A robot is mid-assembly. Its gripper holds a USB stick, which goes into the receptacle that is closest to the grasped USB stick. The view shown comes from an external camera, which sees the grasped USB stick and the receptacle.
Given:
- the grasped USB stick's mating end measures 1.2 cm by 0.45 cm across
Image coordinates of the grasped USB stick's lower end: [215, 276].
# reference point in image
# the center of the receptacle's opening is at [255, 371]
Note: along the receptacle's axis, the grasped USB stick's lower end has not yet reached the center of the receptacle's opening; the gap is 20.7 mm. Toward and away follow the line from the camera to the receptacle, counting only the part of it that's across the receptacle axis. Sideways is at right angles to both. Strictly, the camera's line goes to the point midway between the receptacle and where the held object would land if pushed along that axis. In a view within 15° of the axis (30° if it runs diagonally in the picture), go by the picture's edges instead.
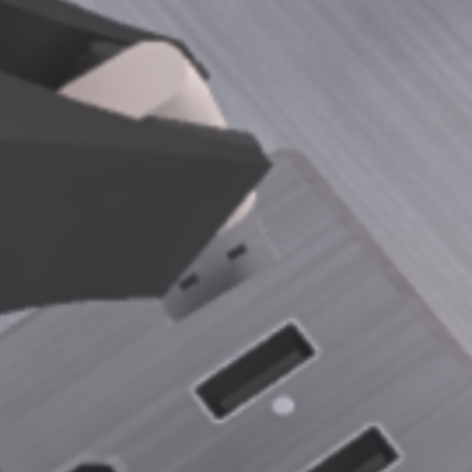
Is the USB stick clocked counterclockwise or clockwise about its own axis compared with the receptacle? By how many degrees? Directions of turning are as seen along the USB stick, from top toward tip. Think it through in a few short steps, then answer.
Across its tip, its midline runs from [161, 309] to [268, 243]
Matched to the receptacle, that would run from [163, 312] to [266, 241]
So it's rolled about 3° clockwise
Final answer: 3° clockwise
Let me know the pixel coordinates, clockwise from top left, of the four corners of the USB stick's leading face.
[149, 292], [256, 227], [280, 260], [173, 326]
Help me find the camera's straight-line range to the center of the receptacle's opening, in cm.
32.4 cm
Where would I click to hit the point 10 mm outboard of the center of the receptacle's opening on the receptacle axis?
[233, 329]
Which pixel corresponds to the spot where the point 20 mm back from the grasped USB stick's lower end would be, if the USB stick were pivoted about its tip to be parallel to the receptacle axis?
[163, 177]
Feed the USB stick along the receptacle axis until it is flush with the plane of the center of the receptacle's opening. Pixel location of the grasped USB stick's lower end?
[262, 366]
